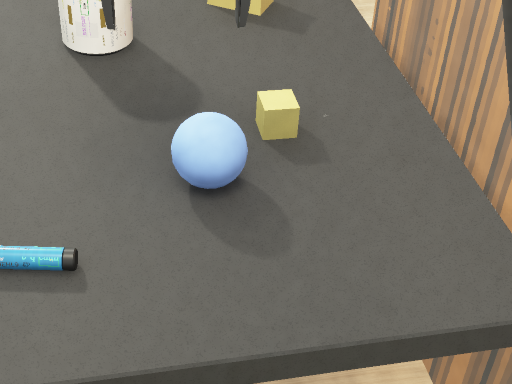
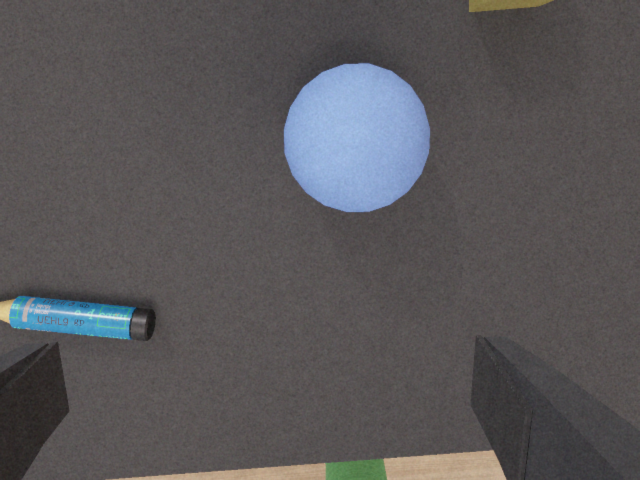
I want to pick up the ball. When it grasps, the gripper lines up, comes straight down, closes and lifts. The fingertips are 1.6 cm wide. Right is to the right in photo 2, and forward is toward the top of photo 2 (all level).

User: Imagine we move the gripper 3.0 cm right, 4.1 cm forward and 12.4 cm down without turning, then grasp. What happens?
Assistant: It's held firmly, and lifts cleanly.
